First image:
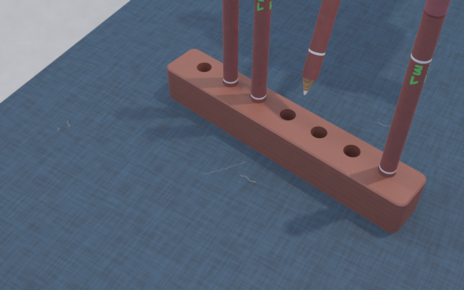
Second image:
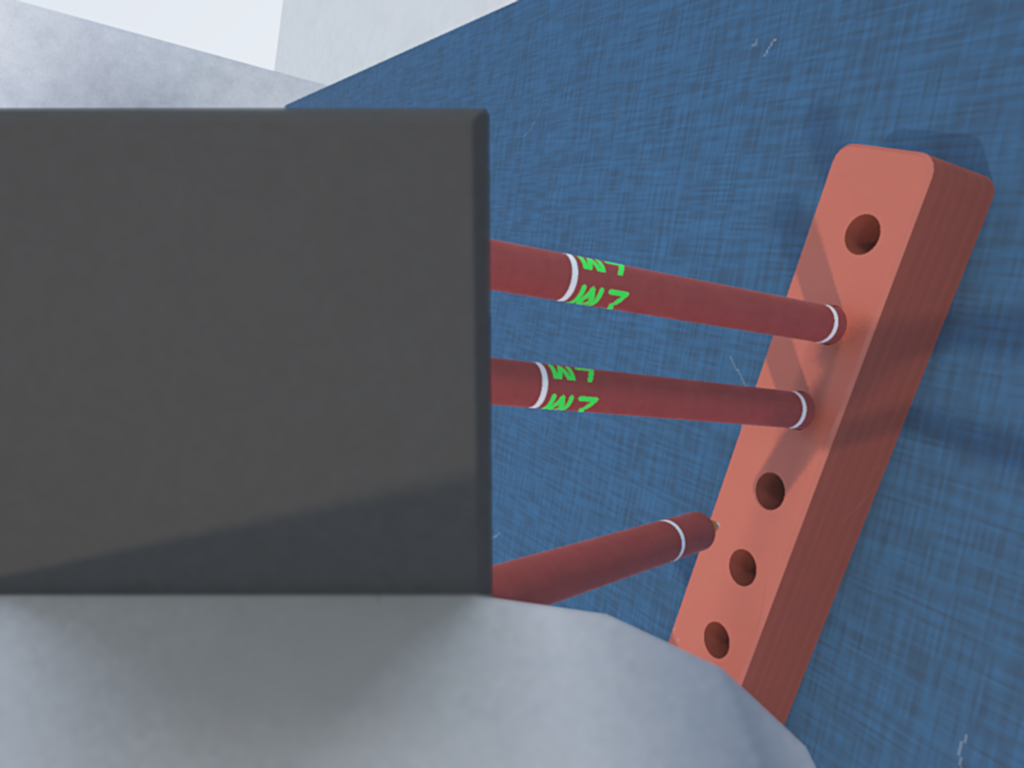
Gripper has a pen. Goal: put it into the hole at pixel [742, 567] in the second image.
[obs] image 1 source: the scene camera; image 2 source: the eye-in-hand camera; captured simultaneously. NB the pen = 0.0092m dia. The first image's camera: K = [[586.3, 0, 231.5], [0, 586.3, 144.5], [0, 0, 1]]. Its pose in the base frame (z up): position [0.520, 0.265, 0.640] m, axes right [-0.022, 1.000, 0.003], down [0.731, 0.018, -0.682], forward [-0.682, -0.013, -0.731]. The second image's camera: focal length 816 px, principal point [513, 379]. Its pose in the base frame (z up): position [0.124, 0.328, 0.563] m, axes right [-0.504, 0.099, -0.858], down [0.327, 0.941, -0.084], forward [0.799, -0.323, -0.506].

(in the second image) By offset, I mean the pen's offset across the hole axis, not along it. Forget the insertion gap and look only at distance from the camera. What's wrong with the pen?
Too close to the camera.
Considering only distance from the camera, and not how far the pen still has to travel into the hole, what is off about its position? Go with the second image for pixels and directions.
It is too close to the camera
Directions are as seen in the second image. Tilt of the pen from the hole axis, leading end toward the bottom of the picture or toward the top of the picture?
up
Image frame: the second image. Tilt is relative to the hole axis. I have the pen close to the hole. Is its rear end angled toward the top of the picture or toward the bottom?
Bottom
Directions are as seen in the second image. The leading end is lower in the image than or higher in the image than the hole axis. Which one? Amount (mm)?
higher, 11 mm
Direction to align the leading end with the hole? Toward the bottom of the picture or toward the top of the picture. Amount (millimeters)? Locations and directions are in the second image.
down, 11 mm
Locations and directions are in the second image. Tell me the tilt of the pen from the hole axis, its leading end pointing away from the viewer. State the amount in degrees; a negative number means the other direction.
18.9
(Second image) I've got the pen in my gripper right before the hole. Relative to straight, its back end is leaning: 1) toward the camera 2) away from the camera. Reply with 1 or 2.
1
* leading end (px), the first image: [304, 94]
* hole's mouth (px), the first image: [318, 132]
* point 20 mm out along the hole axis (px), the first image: [322, 107]
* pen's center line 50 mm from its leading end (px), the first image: [328, 10]
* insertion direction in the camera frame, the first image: [0.00, 0.68, 0.73]
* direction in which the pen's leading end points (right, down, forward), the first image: [-0.20, 0.85, 0.48]
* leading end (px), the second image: [718, 524]
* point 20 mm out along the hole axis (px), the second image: [685, 570]
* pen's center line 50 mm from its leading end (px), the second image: [606, 559]
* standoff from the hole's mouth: 18 mm
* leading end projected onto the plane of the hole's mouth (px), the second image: [769, 524]
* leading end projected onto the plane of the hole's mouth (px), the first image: [301, 117]
